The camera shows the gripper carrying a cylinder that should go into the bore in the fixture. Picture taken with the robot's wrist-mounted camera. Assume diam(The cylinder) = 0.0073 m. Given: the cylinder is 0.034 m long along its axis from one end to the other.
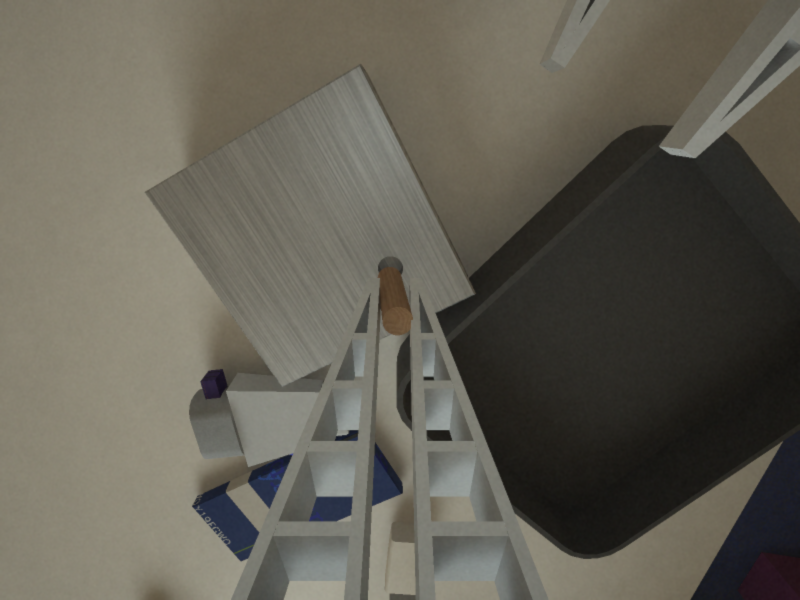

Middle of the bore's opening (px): (390, 268)
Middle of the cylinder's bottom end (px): (389, 278)
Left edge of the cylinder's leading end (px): (377, 277)
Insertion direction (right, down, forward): [0.00, -0.36, 0.93]
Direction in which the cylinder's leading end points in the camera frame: [-0.08, -0.34, 0.94]
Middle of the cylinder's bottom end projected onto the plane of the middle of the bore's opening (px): (390, 264)
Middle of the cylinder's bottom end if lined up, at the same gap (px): (389, 283)

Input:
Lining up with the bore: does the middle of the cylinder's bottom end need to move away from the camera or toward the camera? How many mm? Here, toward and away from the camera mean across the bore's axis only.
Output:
2 mm away

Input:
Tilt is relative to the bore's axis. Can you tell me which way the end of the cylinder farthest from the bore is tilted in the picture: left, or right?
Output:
Right

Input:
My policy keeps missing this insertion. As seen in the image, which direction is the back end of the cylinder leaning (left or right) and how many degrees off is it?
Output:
Right, 4 degrees
